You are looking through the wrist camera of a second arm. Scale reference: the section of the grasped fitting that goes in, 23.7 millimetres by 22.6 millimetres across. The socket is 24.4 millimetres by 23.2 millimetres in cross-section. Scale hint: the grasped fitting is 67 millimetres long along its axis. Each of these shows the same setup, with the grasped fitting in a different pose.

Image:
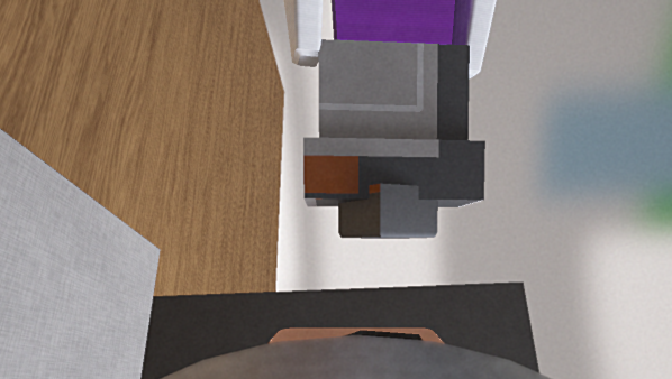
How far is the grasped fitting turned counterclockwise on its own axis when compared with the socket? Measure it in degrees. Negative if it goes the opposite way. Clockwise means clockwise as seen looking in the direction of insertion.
+4

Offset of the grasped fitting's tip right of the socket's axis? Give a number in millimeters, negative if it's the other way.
+2.3

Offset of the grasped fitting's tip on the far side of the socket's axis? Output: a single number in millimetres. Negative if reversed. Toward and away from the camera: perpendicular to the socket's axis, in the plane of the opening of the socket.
+0.2

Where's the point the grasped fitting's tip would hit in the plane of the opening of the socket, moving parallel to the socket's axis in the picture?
(388, 342)

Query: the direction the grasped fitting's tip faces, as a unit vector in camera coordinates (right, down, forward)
[0.00, 1.00, 0.06]

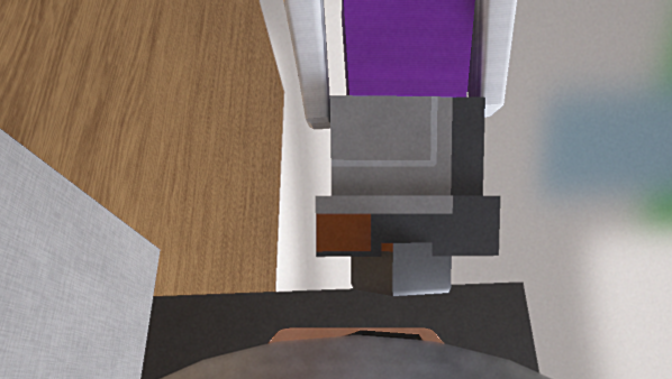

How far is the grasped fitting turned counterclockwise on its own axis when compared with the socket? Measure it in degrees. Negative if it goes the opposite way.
+2

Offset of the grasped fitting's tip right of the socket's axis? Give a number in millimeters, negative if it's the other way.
+5.4

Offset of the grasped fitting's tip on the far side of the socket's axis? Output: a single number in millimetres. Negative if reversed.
-1.3

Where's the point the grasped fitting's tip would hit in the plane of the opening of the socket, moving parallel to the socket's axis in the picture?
(401, 344)

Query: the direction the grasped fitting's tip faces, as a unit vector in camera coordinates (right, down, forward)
[0.00, 1.00, 0.09]

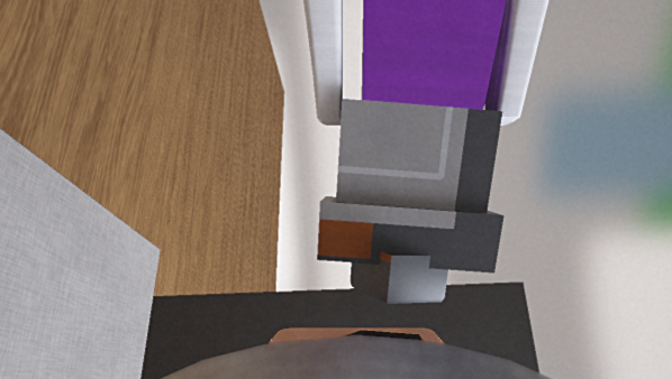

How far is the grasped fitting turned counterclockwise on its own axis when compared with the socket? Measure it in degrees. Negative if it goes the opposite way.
0

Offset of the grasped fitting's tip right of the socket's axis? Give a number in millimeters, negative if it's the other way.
+4.7

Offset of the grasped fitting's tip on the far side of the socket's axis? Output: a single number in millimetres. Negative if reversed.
+2.4

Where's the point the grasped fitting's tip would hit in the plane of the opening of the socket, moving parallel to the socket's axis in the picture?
(397, 340)

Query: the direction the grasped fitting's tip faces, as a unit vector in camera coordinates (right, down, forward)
[-0.08, 0.97, 0.25]

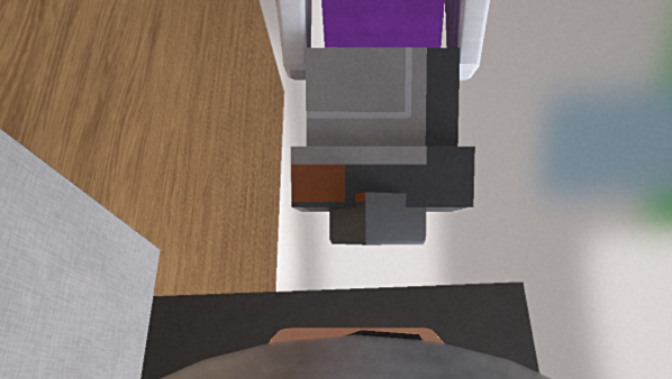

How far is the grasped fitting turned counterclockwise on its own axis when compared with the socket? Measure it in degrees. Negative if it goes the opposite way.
0

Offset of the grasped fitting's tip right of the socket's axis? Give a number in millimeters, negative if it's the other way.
0.0

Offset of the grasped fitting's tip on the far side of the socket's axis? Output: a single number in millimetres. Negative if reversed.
0.0

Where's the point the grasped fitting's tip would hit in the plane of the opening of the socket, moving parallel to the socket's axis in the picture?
(379, 342)

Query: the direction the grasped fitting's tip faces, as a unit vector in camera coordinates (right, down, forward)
[0.00, 1.00, 0.09]
